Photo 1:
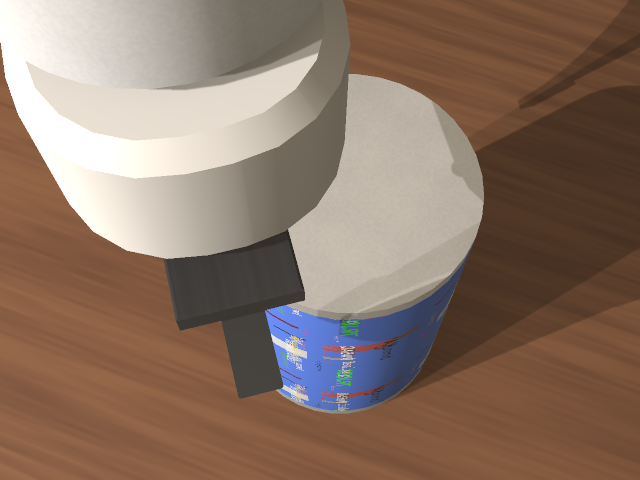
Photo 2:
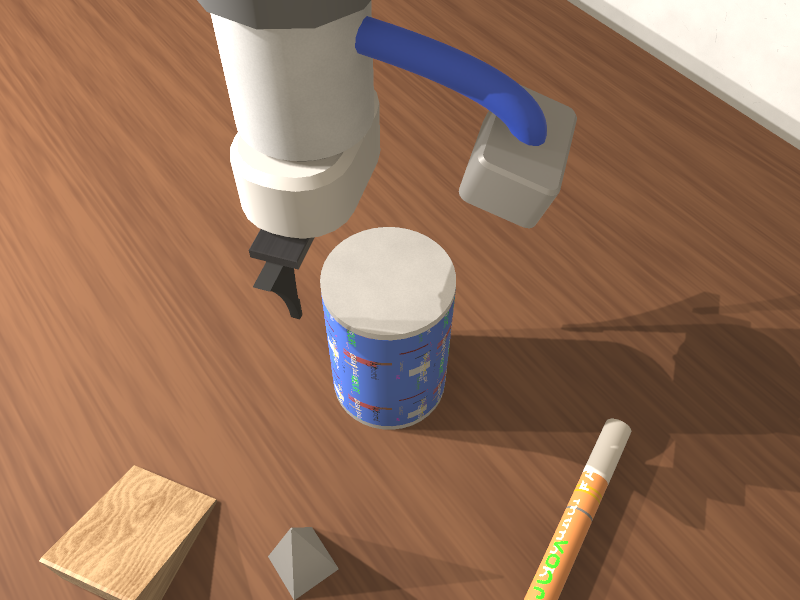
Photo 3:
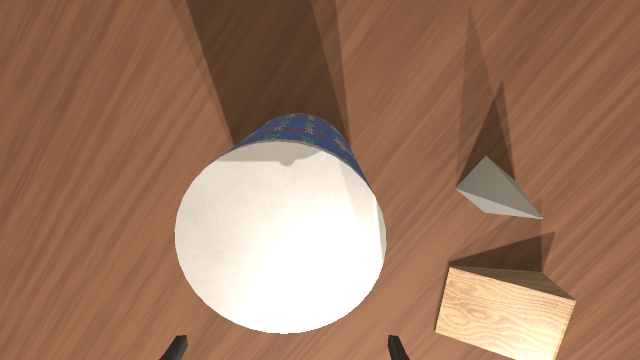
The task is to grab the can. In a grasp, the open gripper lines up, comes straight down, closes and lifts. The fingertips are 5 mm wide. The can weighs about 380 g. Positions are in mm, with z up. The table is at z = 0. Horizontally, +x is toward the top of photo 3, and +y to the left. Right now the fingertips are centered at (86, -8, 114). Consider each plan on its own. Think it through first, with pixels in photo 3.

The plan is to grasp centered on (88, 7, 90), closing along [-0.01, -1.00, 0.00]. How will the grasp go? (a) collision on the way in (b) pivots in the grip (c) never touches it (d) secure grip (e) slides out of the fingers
Open fingertips: (173, 293) and (342, 294)
Their height above the table: 90 mm
Way in: clear.
The fingers overlap it by 20 mm from their tips.
They meet a corner or a slope.
That's too steep for friction to hold.
Answer: e

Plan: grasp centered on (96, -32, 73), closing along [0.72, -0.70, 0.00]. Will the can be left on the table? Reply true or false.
Open fingertips: (292, 304) and (401, 205)
Their height above the table: 73 mm
Way in: clear.
The fingers overlap it by 37 mm from their tips.
They only catch its edge, so the first finger pushes it aside.
Answer: true
